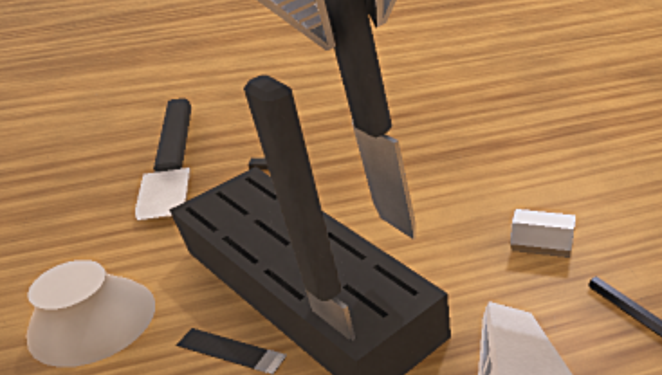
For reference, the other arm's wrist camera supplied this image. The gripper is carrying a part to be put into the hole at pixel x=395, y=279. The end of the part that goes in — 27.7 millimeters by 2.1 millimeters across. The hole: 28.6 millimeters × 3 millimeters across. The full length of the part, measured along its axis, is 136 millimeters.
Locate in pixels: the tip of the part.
(397, 228)

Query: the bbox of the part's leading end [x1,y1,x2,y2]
[380, 217, 415, 239]

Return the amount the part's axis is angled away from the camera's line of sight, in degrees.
53

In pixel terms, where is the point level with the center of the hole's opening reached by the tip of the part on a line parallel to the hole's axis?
(403, 270)

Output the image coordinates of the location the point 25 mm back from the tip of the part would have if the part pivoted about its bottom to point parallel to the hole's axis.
(390, 179)

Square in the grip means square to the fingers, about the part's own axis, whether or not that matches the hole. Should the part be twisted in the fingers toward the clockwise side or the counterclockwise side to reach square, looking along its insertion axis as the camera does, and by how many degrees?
the clockwise side, 21 degrees

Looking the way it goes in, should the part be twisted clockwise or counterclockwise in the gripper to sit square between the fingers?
It should be twisted clockwise in the gripper.

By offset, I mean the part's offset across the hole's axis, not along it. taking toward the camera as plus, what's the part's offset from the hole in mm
-5 mm

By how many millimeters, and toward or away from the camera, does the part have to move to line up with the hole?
5 mm toward the camera.

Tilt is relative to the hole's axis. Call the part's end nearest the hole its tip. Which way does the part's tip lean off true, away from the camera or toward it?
Toward

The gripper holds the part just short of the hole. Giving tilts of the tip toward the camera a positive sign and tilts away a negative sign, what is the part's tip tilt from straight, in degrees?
+2°

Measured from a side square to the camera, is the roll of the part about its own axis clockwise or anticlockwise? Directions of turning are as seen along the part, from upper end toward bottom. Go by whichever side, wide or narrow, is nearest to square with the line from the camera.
anticlockwise

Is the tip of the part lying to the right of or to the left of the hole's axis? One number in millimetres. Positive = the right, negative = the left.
4

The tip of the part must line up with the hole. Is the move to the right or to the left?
left

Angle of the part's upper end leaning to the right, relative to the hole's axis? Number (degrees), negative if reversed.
-4

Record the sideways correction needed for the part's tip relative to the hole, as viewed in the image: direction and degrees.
Left, 4°
